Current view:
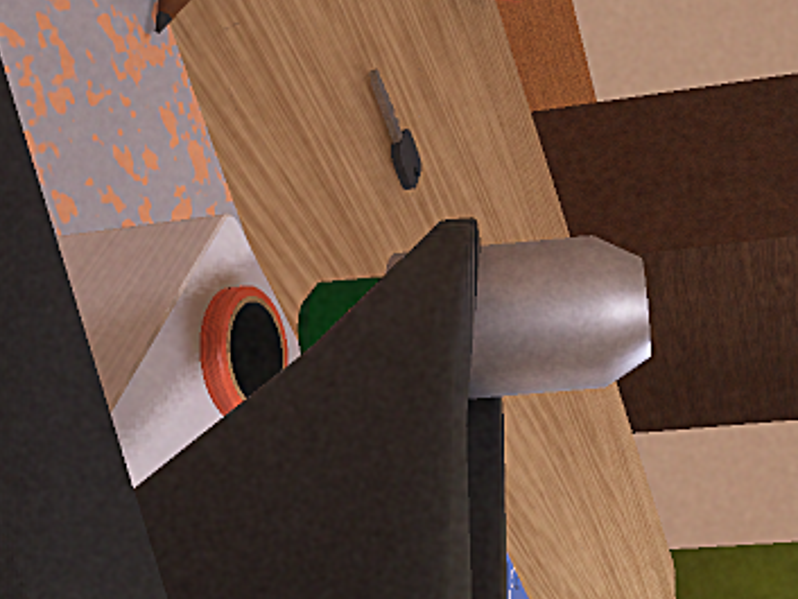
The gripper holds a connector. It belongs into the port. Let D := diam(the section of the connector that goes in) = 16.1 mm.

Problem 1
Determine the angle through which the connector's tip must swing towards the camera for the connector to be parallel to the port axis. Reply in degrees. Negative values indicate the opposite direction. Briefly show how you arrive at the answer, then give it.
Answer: If it were straight, the connector would be seen about 64° from end-on
It's seen about 73° from end-on
Its back end leans 73 - 64 = 9° further from the camera, so its tip points nearer to the camera
Answer: -9
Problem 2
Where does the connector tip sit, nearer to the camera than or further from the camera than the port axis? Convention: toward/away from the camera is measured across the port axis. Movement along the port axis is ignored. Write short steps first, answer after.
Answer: Tip at x=310, y=336, port at x=257, y=352
Gap along the axis ≈ 12.9 mm
Pushed straight in, it lands at x=231, y=344
Its miss has a component of 24.5 px nearer to the camera
Scale that way ≈ 3.29 px/mm
Offset = 24.5 / 3.29 = 7.4 mm
Answer: nearer
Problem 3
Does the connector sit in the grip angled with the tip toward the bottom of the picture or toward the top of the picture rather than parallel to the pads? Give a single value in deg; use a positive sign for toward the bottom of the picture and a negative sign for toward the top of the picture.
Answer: 0
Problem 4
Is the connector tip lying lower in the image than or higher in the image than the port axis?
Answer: higher
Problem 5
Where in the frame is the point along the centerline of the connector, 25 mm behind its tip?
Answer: x=474, y=322
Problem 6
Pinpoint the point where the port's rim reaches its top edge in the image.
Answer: x=252, y=301
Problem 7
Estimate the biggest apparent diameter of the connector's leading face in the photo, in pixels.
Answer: 74
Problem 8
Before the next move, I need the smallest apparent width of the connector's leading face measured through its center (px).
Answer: 23
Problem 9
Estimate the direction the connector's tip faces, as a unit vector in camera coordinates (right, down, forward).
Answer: [-1.00, 0.09, 0.03]
